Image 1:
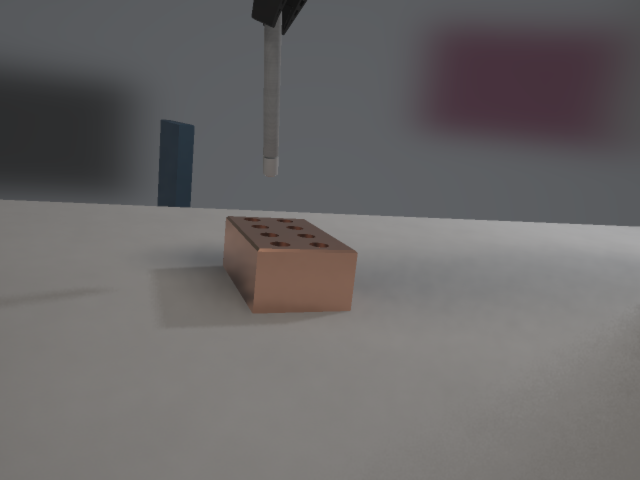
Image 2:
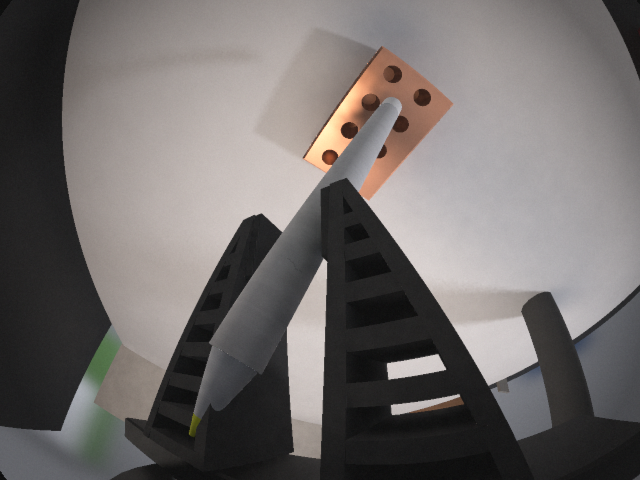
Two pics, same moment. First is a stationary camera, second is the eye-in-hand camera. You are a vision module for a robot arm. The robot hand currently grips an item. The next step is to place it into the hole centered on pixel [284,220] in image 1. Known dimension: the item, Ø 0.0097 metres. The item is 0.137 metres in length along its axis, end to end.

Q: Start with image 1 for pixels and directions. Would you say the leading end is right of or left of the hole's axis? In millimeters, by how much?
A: 12.3 mm left
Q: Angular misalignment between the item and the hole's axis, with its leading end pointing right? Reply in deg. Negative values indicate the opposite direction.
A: 3.2
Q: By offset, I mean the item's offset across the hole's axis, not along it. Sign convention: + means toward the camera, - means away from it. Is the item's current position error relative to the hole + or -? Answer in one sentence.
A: The error is +.
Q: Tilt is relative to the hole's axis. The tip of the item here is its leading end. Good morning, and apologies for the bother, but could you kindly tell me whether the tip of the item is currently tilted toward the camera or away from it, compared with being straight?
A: Away
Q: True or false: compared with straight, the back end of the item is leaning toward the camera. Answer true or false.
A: true
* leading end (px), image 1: [270, 174]
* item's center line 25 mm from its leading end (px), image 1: [271, 137]
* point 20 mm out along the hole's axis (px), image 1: [287, 192]
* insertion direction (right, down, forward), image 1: [-0.10, 0.97, 0.21]
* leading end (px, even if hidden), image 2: [392, 105]
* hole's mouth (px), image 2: [422, 97]
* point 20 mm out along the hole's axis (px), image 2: [430, 101]
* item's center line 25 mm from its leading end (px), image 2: [382, 120]
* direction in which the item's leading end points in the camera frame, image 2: [0.39, -0.71, 0.59]
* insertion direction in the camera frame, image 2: [0.12, -0.63, 0.76]
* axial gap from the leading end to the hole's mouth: 33.3 mm
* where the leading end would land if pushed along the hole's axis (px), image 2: [385, 98]
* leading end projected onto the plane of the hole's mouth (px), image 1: [266, 224]
